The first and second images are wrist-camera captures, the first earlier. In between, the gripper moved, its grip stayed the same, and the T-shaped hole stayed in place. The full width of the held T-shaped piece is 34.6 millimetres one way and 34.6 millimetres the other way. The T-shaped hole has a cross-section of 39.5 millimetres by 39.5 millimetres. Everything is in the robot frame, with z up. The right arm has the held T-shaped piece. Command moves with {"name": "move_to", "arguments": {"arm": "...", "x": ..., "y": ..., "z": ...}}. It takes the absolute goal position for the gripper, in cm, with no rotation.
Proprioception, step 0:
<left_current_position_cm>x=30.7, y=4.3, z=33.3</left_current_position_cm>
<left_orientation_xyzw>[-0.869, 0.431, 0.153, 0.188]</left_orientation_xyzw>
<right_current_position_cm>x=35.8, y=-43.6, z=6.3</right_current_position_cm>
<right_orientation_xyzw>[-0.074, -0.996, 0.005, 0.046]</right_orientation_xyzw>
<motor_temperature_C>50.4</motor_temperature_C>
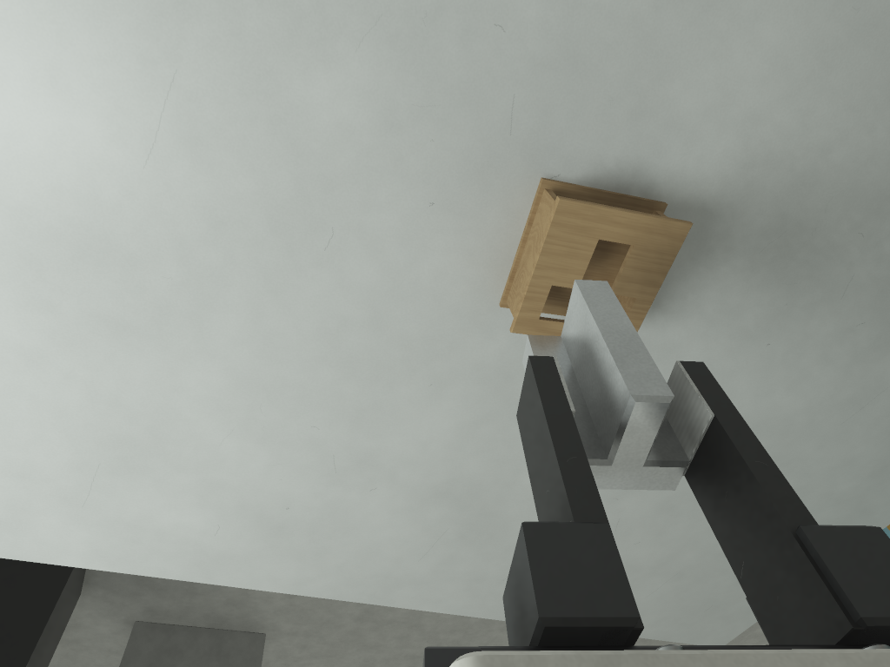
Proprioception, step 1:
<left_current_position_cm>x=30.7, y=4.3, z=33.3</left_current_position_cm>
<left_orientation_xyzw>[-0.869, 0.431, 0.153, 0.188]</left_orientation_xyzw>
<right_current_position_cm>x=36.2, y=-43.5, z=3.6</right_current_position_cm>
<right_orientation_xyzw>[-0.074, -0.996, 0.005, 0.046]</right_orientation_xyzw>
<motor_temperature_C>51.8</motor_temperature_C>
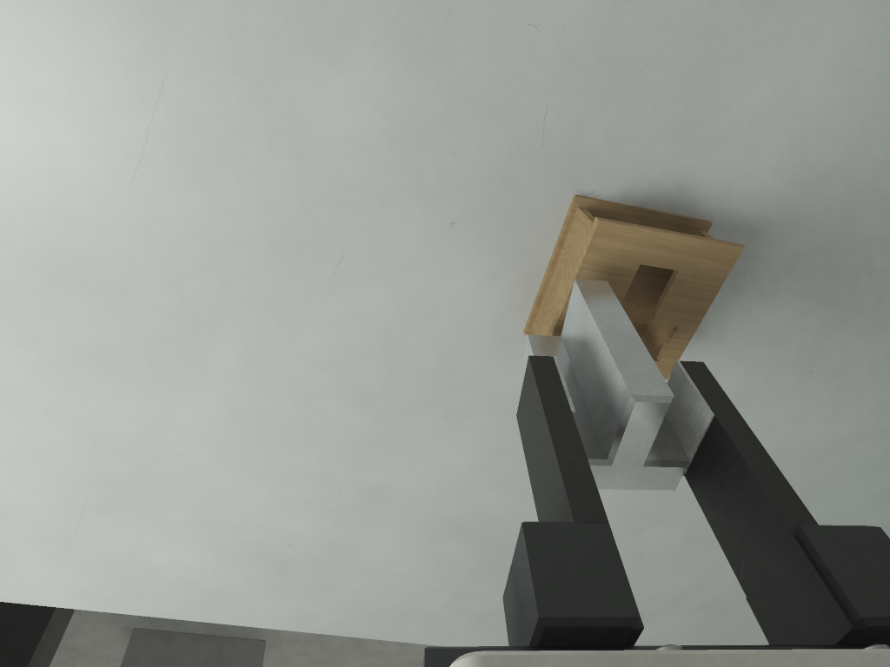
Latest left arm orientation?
[-0.869, 0.431, 0.153, 0.188]
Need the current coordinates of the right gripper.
x=36.2, y=-43.5, z=3.6
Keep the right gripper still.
{"name": "move_to", "arguments": {"arm": "right", "x": 36.2, "y": -43.5, "z": 3.6}}
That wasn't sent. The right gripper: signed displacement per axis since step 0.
x=0.4, y=0.1, z=-2.7
